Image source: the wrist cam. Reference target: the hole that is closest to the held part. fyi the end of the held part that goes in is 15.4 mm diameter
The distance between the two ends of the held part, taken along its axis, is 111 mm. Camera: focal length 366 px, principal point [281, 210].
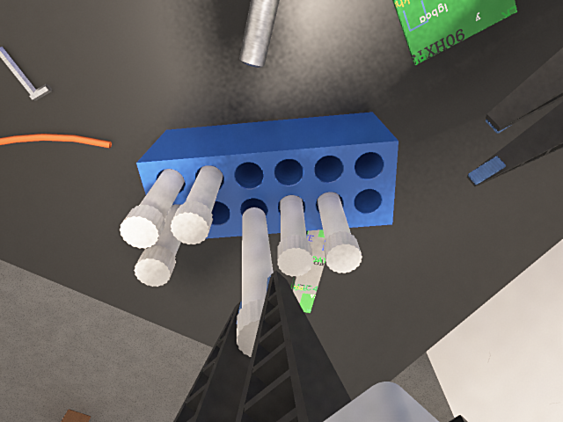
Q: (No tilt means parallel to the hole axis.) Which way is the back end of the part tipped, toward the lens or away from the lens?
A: Toward the lens
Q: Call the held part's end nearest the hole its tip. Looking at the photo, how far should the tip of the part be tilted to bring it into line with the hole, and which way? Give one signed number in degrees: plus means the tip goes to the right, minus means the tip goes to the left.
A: 4°
